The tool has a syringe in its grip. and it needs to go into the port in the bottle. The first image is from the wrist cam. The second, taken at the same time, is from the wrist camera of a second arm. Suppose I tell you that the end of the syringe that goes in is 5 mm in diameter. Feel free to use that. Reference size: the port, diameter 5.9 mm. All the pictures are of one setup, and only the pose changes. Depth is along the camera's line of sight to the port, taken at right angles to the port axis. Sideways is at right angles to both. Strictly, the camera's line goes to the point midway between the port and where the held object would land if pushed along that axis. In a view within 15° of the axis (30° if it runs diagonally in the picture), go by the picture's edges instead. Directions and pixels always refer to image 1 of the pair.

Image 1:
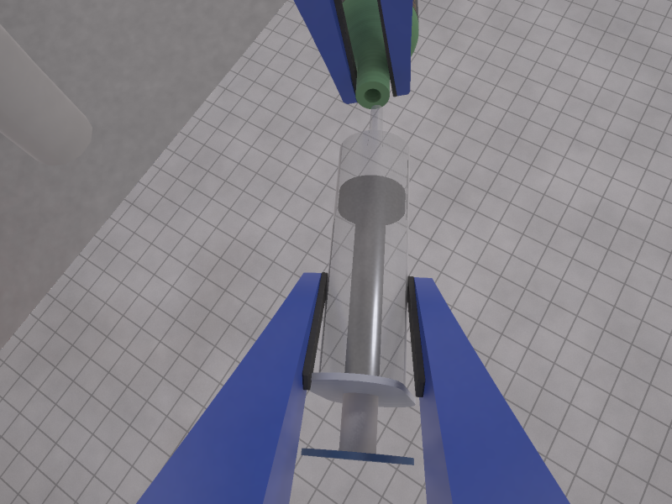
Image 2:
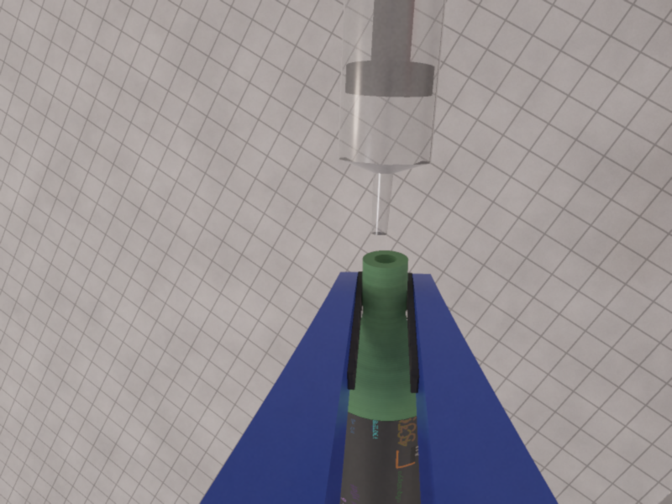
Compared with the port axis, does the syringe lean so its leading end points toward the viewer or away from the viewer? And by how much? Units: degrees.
toward, 7.5 degrees
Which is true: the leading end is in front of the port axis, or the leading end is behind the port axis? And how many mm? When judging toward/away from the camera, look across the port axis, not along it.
in front, 0.1 mm
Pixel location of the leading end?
x=377, y=108

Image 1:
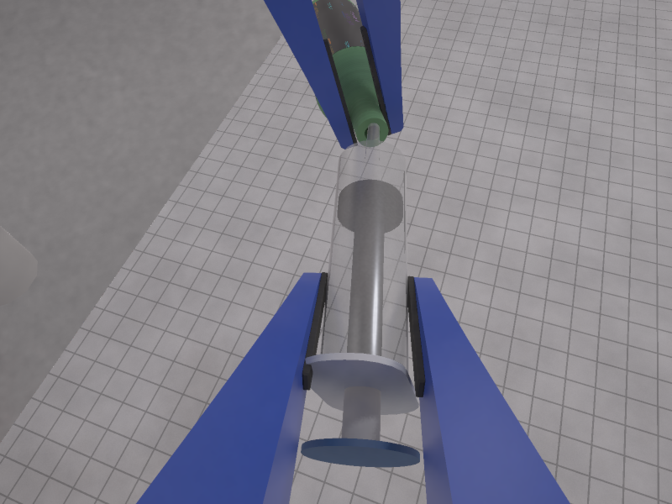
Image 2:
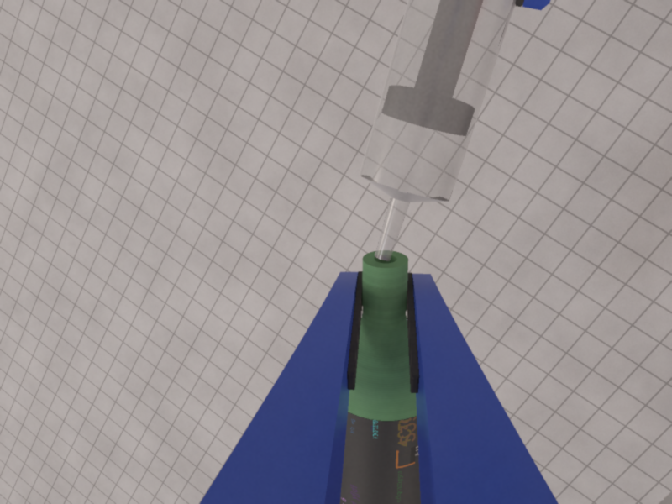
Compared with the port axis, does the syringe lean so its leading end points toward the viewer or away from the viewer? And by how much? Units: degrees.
toward, 7.7 degrees
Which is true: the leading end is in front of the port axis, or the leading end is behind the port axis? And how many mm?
in front, 2.9 mm
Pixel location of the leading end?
x=373, y=127

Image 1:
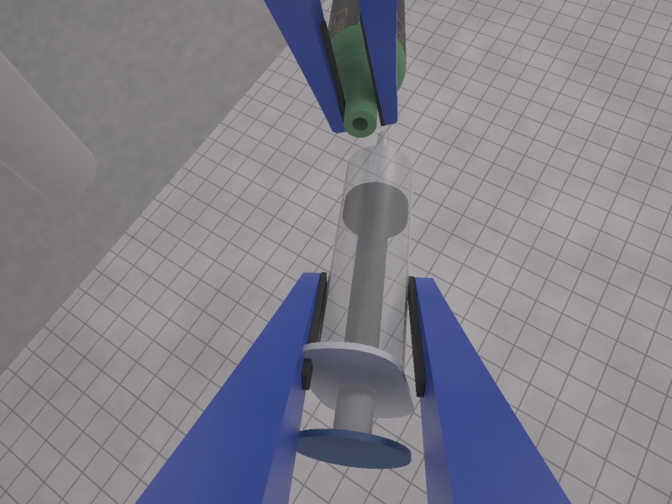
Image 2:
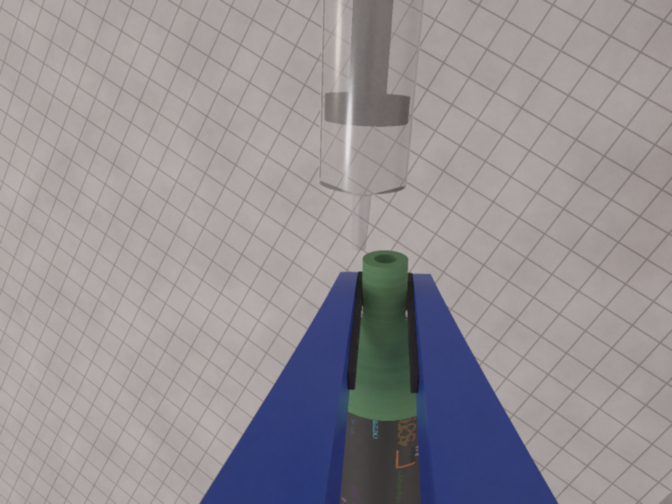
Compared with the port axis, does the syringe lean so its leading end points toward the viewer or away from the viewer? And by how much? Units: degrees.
toward, 0.7 degrees
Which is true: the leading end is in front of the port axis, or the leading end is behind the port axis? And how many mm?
behind, 4.4 mm
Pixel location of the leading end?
x=383, y=135

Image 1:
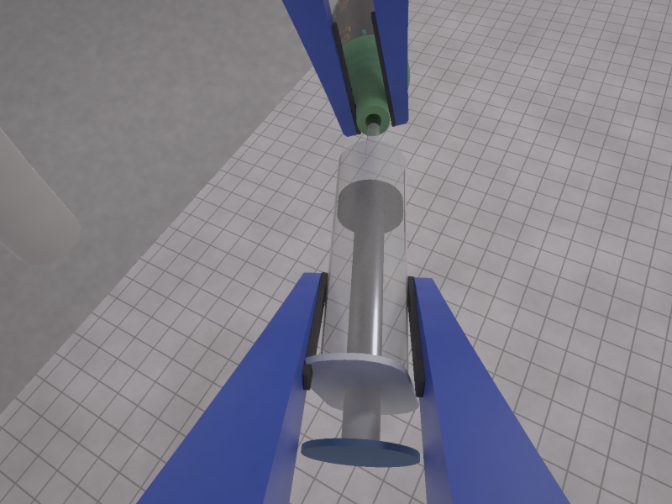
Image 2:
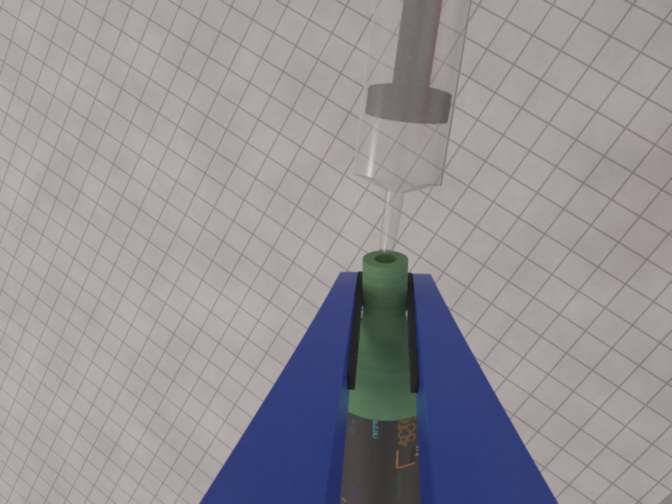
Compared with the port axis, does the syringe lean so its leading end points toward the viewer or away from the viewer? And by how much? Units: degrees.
toward, 13.1 degrees
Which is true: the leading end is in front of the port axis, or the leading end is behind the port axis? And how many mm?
behind, 1.4 mm
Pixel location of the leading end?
x=373, y=127
